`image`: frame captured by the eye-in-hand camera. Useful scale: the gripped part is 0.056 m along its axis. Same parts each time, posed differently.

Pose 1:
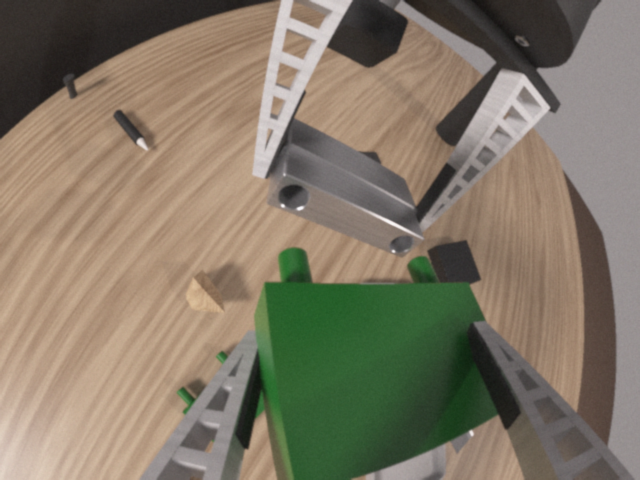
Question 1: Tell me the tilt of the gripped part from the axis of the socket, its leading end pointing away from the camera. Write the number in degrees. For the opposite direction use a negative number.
-4
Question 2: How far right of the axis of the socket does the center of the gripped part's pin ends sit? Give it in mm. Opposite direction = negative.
+1
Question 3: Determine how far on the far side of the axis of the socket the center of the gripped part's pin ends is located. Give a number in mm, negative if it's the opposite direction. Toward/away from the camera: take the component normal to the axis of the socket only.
+3
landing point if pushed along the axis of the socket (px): (357, 228)
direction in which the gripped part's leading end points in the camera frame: [-0.20, -0.78, 0.60]

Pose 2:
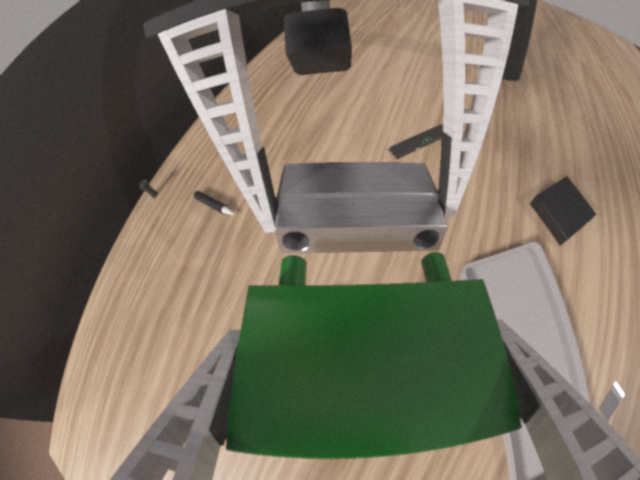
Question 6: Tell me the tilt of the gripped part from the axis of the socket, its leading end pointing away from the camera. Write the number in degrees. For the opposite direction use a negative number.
0
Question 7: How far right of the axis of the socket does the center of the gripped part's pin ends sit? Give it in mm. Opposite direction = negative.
0
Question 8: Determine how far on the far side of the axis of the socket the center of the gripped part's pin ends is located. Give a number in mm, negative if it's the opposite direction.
0
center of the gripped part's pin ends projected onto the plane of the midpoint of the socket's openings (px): (363, 240)
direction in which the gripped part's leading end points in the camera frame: [0.00, -0.76, 0.65]

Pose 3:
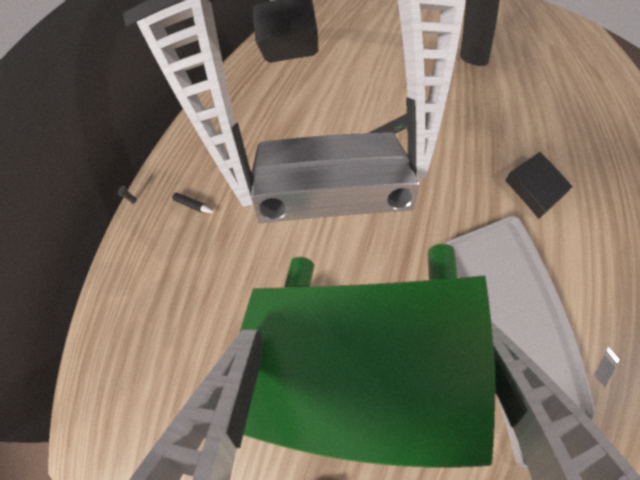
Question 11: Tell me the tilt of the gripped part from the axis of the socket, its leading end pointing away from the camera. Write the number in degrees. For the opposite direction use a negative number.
-2
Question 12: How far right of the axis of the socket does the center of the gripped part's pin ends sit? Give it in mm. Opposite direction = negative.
+6
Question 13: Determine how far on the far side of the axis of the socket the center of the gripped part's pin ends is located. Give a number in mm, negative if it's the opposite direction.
+6
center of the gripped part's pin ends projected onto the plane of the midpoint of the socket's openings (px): (356, 211)
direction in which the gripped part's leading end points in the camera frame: [0.15, -0.81, 0.57]

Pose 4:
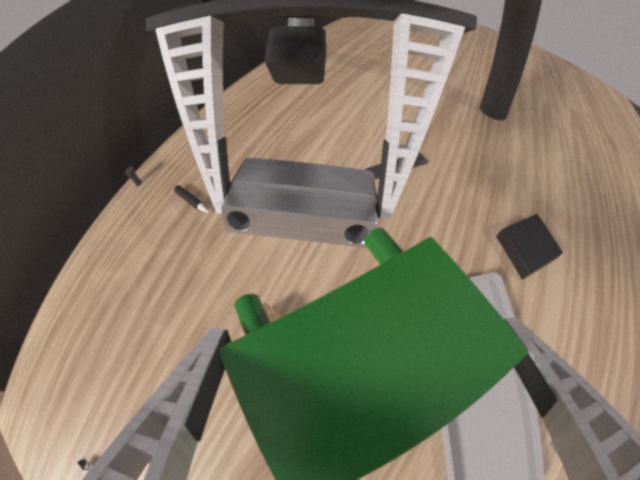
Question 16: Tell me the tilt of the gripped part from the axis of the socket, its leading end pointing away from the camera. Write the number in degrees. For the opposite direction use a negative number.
-1
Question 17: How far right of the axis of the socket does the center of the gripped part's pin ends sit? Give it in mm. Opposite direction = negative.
+7
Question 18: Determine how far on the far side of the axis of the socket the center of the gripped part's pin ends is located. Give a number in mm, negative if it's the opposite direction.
-4
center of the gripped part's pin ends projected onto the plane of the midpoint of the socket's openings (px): (317, 222)
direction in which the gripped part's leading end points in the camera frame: [-0.47, -0.69, 0.55]

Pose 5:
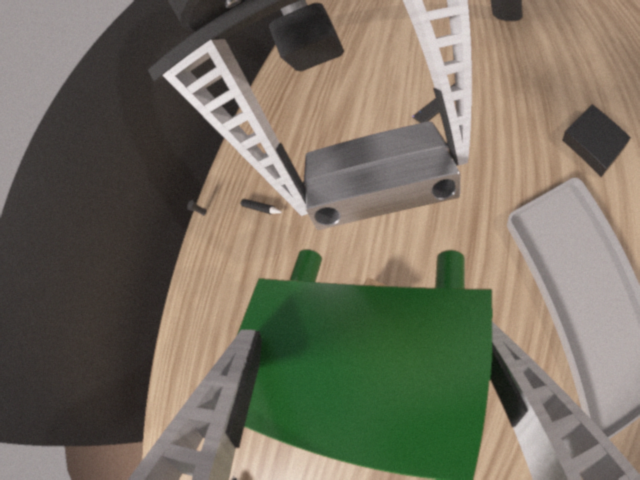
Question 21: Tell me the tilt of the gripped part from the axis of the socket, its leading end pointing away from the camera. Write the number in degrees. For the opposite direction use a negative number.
-2
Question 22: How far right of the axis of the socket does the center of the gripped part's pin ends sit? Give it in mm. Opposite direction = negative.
-6
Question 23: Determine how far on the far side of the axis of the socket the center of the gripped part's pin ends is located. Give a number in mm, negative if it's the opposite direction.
-3
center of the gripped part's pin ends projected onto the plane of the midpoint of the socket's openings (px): (367, 200)
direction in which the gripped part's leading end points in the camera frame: [0.24, -0.82, 0.51]
